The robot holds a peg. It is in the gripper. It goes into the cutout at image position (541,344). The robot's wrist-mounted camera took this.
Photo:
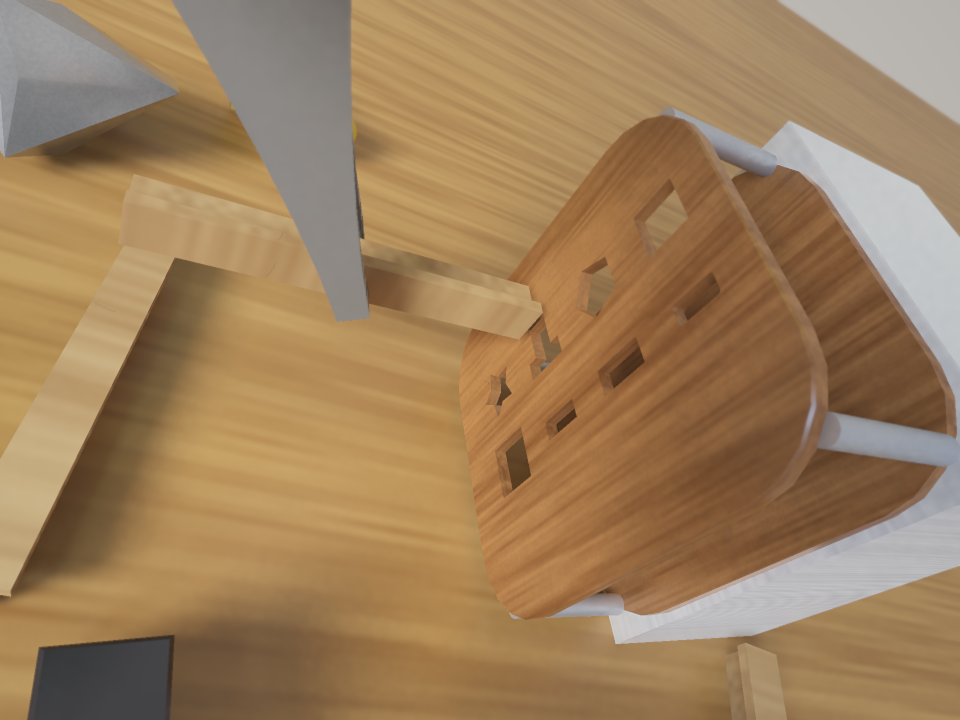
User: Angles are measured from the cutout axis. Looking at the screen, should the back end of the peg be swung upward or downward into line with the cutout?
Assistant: downward
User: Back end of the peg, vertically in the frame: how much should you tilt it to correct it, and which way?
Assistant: 2°, down
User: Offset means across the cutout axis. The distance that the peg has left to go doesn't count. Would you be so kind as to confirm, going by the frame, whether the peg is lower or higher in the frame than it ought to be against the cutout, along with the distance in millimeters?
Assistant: Higher, 7.2 mm
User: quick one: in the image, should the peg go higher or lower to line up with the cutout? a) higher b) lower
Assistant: b
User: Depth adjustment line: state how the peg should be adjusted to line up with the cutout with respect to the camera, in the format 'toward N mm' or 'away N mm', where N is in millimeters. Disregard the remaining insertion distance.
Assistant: toward 7.2 mm
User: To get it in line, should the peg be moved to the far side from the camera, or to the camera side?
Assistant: To the camera side, 7.2 mm.
